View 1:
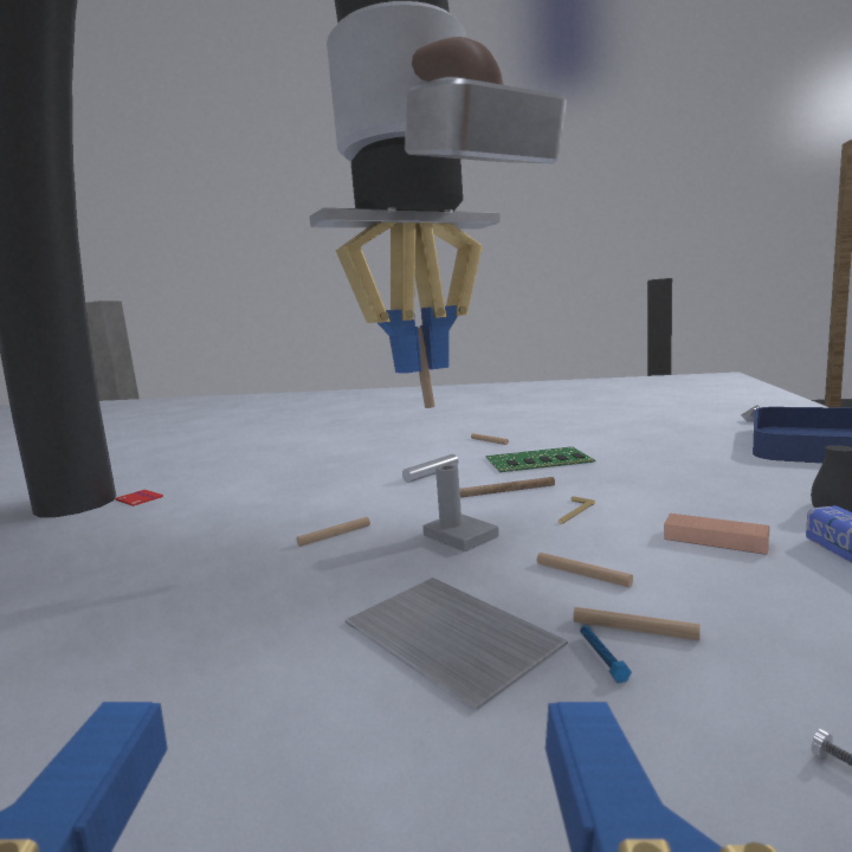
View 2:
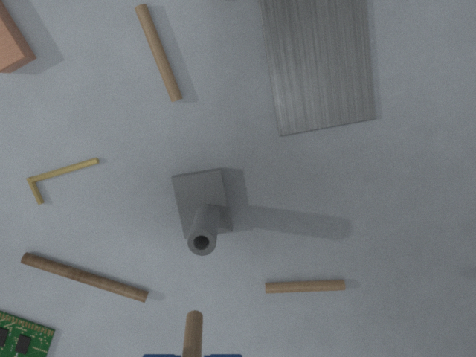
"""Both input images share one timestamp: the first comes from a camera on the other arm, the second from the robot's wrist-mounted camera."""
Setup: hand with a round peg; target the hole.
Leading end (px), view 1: [429, 407]
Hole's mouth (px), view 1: [446, 467]
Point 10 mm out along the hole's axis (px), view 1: [445, 450]
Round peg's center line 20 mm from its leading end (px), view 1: [424, 373]
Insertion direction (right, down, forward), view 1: [0.08, 0.98, 0.20]
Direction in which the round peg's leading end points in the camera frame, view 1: [0.17, 0.97, 0.16]
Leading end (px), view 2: [194, 317]
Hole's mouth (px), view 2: [201, 243]
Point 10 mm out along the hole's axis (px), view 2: [199, 253]
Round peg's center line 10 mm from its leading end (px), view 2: [193, 338]
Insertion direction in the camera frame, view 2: [0.00, -0.26, 0.96]
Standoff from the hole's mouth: 33.8 mm
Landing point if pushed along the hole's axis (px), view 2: [203, 268]
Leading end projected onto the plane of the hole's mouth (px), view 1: [434, 463]
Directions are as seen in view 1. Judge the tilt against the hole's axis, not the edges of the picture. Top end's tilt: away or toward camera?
away
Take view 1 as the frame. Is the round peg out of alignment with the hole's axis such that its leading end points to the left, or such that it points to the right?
Right
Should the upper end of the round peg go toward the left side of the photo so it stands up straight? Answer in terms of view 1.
No
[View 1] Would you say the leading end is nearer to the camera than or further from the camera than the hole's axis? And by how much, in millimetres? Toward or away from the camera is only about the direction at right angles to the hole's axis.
10.8 mm further
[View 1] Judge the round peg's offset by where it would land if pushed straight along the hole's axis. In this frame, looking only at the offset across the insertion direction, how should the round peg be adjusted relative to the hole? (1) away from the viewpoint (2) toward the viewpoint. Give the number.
2
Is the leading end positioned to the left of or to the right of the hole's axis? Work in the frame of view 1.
Left
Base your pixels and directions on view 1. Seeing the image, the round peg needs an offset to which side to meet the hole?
The right
